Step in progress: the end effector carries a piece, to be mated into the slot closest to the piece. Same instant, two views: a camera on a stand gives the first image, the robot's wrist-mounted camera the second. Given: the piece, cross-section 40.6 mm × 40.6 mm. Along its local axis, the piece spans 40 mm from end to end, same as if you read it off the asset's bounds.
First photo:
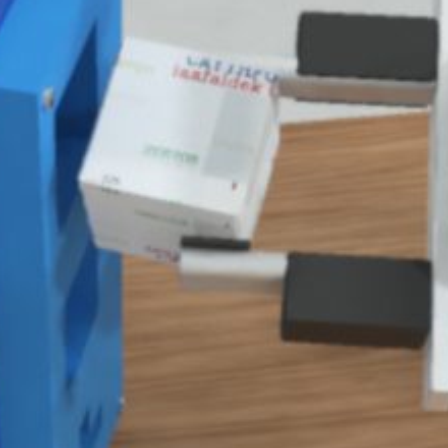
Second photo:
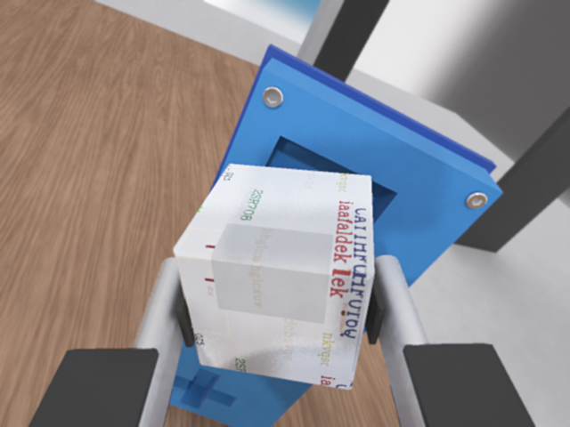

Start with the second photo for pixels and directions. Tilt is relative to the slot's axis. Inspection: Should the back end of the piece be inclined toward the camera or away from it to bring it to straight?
The back end should be inclined 2° toward the camera.
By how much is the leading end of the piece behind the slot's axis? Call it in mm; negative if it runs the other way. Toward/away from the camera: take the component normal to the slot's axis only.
-1
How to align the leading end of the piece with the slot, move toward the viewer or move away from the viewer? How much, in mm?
Away, 1 mm
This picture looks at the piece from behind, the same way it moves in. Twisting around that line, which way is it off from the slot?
Counterclockwise.
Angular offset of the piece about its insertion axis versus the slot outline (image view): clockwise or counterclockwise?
counterclockwise
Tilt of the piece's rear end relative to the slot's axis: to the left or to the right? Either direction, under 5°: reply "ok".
ok
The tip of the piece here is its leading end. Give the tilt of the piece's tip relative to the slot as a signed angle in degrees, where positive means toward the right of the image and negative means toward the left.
+3°
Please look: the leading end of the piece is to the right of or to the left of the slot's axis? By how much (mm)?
Left, 4 mm
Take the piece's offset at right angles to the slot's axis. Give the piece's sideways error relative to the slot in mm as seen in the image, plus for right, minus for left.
-4 mm
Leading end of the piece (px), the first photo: [106, 143]
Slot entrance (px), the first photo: [77, 128]
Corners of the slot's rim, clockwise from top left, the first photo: [96, 16], [98, 141], [58, 239], [53, 113]
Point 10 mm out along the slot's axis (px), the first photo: [114, 134]
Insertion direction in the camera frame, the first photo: [-0.97, -0.17, 0.18]
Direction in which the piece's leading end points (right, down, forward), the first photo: [-0.96, -0.23, 0.17]
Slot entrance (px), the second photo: [310, 213]
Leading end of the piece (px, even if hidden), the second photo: [297, 225]
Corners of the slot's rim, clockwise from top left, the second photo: [280, 135], [397, 193], [333, 275], [233, 231]
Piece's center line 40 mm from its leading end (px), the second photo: [271, 328]
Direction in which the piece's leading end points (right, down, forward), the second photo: [0.18, -0.57, 0.81]
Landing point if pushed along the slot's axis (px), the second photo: [299, 210]
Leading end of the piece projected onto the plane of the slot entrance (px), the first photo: [73, 138]
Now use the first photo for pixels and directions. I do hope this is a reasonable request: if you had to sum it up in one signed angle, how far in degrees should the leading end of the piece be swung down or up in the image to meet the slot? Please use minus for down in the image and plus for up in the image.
-3°
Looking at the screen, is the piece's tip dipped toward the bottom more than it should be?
No
